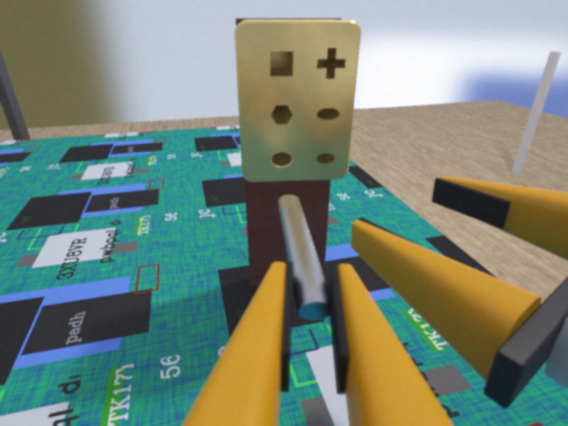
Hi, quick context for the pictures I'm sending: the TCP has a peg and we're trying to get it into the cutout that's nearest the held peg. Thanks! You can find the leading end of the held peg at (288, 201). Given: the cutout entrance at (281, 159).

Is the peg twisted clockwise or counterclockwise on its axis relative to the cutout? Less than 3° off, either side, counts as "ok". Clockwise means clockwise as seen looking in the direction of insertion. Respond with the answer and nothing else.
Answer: ok
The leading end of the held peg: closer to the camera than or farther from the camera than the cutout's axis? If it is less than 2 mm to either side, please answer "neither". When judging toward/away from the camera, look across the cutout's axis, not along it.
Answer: Farther
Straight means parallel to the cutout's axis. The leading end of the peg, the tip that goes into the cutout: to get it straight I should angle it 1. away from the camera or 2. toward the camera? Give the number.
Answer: 2
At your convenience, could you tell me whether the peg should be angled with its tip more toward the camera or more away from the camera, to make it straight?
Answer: Toward
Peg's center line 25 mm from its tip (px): (294, 225)
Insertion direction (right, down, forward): [-0.08, -0.48, 0.87]
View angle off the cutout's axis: 20°
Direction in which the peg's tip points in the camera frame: [-0.07, -0.41, 0.91]
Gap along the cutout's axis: 38 mm
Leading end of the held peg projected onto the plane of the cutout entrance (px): (282, 169)
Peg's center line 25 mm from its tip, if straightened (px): (294, 230)
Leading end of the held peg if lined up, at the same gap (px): (288, 189)
